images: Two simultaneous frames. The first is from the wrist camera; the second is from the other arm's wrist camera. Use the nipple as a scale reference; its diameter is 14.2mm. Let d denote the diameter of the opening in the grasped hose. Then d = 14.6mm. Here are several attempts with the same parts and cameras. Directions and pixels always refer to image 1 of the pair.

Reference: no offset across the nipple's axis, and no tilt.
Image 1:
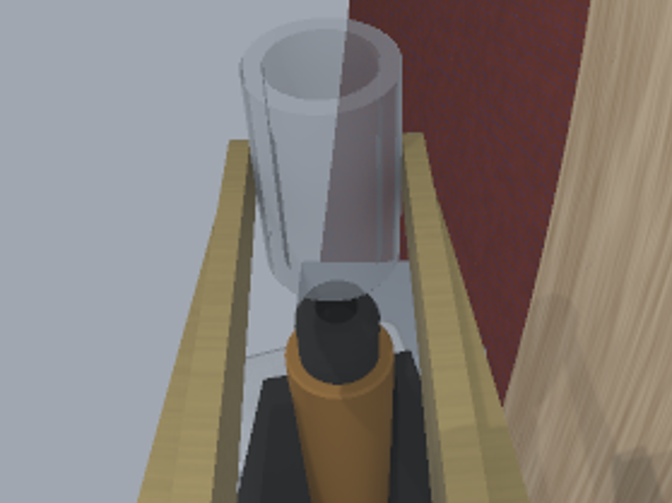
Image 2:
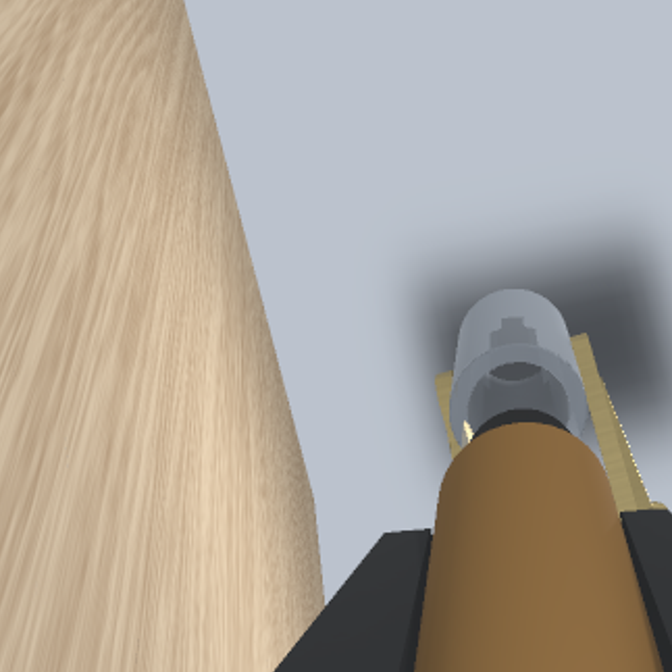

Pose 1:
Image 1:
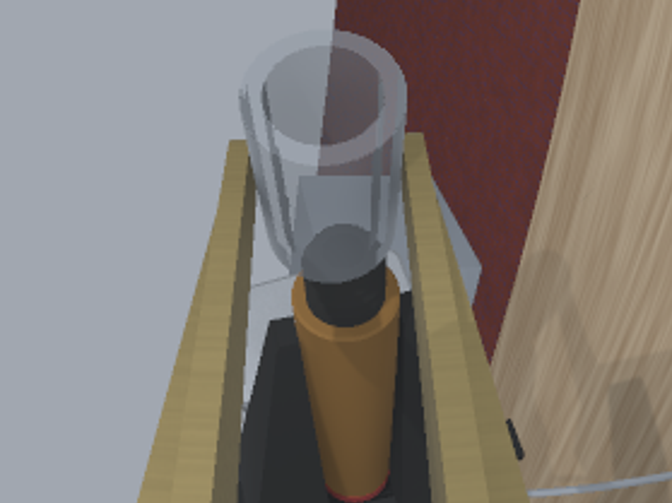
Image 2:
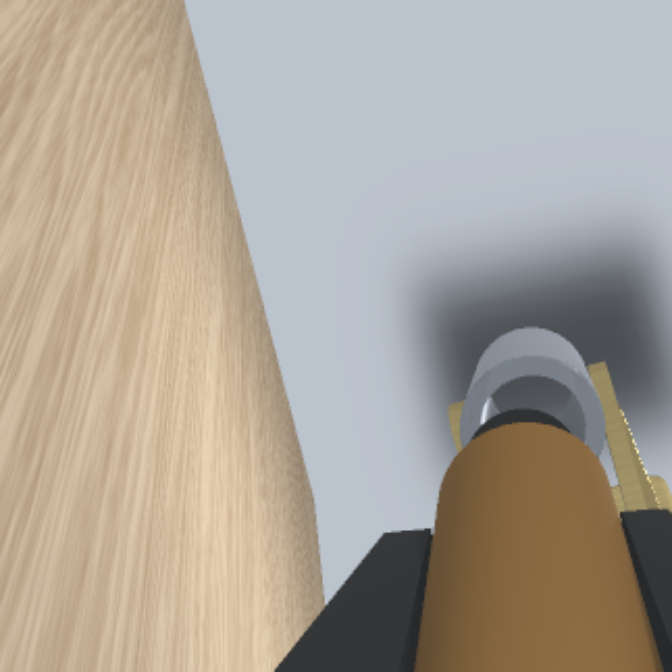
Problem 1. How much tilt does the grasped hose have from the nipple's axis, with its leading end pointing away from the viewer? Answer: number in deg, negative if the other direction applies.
9.2

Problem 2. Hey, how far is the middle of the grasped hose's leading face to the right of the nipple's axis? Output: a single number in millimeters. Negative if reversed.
-2

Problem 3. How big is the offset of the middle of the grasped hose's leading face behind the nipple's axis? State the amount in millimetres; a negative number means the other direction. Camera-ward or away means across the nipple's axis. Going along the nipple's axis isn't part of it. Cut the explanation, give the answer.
0

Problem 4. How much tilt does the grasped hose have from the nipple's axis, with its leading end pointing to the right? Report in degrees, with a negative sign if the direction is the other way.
-0.3

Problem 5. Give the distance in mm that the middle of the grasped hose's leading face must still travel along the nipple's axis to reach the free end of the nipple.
8 mm
